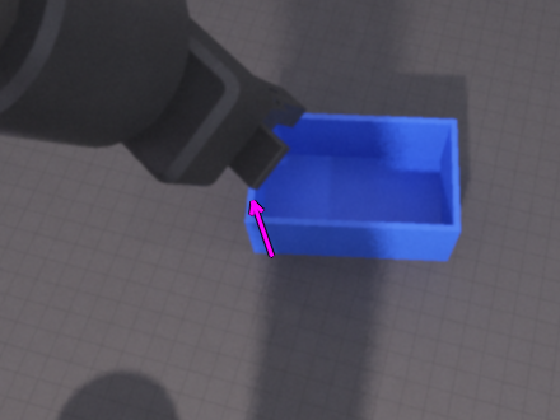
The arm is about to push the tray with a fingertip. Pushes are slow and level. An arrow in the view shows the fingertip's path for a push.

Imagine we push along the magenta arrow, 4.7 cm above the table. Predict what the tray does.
It slides, and turns clockwise by about 15° (seen from above).
